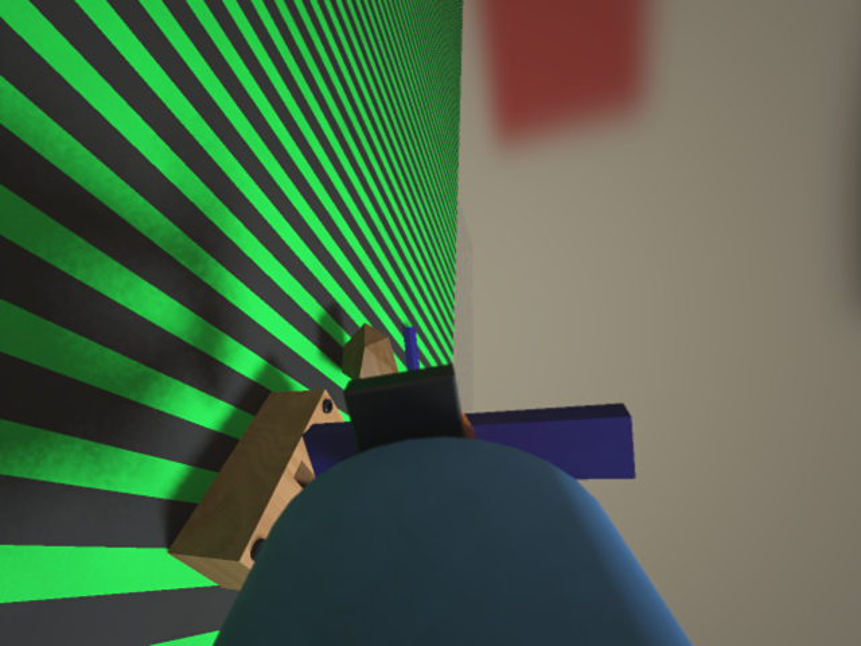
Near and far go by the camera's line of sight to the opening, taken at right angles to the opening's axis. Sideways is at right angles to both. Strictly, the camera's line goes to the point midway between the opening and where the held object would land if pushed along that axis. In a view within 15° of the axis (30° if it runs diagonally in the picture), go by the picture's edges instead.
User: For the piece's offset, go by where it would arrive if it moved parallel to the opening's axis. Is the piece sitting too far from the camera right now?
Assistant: No

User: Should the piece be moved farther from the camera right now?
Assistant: Yes

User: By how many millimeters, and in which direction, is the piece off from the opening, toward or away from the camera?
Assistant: 22.5 mm toward the camera

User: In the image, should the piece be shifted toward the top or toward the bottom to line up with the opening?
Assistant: Toward the bottom

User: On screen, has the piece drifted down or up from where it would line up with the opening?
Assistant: Up

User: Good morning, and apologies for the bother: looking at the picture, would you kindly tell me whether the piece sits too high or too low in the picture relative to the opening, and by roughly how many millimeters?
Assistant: Too high, by 10.1 mm

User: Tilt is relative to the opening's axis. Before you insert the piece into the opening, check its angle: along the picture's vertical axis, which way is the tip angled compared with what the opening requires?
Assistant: Down

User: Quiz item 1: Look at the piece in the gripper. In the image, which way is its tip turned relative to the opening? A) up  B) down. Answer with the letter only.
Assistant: B

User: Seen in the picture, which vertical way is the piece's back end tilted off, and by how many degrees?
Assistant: Up, 2°

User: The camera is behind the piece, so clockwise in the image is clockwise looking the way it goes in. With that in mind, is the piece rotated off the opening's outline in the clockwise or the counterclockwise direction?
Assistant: It's rotated off in the clockwise direction.

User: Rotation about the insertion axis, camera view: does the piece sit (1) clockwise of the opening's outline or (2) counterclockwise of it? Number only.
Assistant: 1

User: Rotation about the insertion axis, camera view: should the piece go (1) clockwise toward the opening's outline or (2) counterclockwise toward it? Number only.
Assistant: 2
